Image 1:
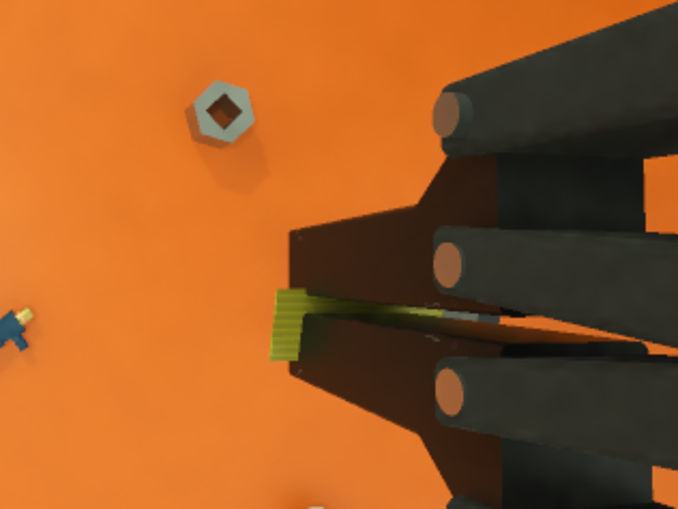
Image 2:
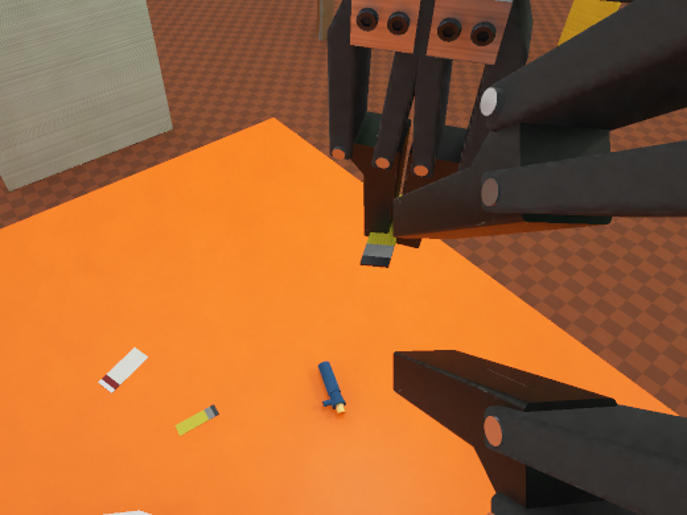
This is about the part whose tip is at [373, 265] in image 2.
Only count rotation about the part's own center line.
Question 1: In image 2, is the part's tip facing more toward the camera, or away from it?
Toward

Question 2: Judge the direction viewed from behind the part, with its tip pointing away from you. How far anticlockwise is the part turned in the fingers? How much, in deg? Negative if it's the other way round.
-14
